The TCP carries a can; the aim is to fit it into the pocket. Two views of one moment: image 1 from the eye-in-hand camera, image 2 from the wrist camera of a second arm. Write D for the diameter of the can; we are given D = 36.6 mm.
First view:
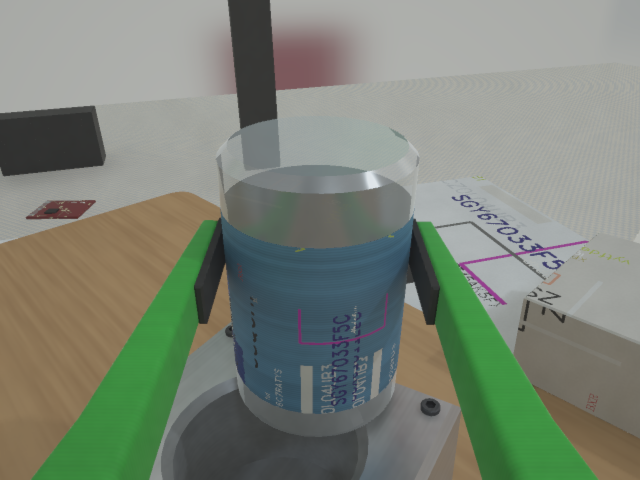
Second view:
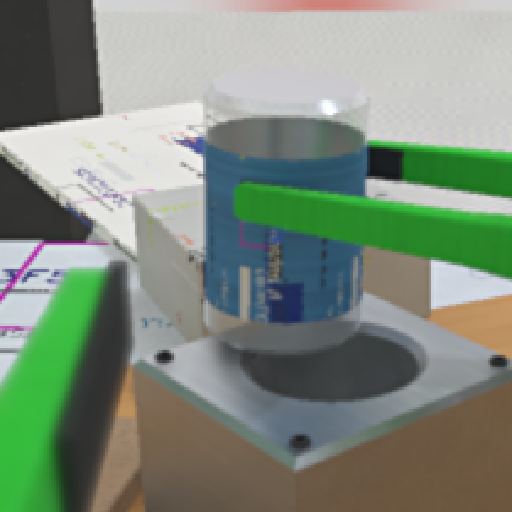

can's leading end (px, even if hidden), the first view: (316, 378)
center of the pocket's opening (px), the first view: (266, 439)
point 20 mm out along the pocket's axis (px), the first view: (258, 364)
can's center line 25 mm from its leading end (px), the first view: (317, 291)
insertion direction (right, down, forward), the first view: [0.03, 0.89, 0.46]
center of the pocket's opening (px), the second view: (334, 358)
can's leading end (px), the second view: (282, 326)
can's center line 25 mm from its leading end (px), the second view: (284, 227)
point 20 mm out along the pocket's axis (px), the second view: (332, 277)
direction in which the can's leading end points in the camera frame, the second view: [-0.04, 0.92, 0.39]
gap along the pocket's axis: 1.0 mm
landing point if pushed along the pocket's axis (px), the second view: (282, 330)
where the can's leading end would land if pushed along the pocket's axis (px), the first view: (316, 381)
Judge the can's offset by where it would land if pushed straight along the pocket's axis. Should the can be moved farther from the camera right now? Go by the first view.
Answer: No
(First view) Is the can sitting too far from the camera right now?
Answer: Yes
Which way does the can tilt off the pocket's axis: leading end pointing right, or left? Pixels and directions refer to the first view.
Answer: left
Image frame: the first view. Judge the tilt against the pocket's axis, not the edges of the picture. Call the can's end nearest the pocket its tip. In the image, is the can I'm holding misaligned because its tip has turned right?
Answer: No
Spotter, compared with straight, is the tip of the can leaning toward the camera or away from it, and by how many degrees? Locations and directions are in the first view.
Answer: Away from the camera, 2.6°
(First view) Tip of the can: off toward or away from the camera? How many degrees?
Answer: Away, 2.6°
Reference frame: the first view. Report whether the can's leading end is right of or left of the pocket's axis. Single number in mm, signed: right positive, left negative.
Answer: +12.0
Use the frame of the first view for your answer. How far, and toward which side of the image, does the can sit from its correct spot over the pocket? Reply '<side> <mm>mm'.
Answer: right 12.0mm
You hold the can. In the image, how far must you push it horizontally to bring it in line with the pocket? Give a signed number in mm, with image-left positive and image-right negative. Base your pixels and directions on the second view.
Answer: -11.8 mm
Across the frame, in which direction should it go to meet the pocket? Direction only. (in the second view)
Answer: right
